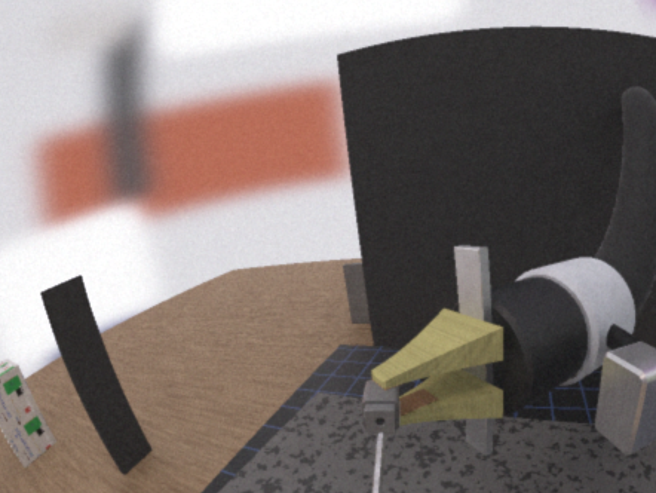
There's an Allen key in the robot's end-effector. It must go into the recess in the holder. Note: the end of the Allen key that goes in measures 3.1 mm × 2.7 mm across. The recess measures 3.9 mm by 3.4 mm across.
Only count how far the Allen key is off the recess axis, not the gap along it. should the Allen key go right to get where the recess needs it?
no

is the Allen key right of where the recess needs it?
yes

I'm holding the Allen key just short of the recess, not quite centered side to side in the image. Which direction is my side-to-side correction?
Leftward.
